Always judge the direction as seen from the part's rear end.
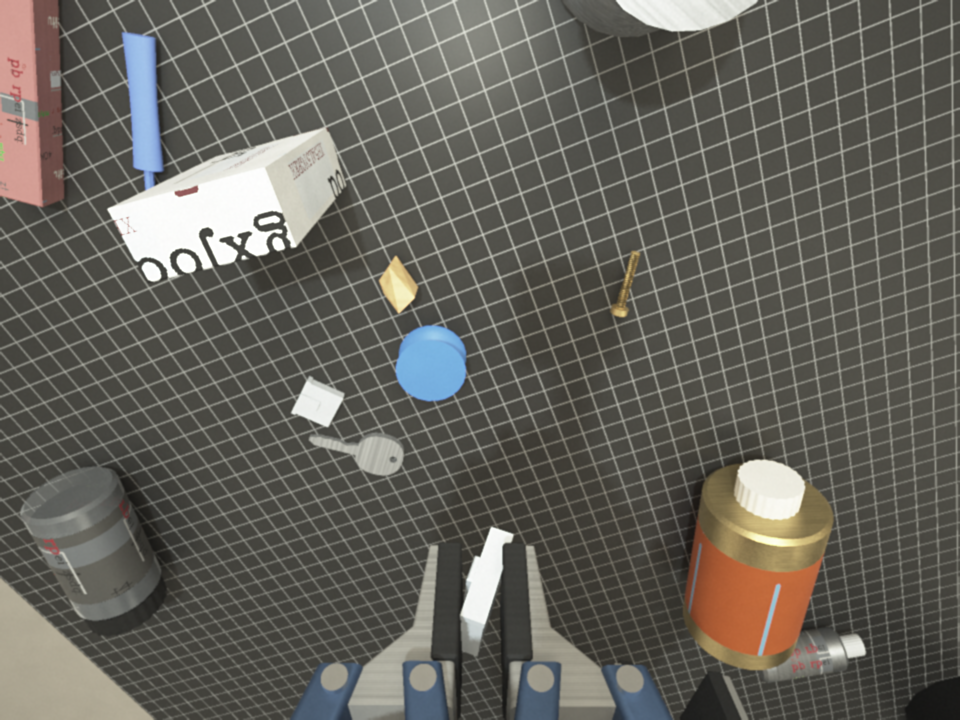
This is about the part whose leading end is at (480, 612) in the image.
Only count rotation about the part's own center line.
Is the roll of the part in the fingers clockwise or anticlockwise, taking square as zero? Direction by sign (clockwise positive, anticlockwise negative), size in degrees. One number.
18
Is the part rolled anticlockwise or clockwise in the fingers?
Clockwise
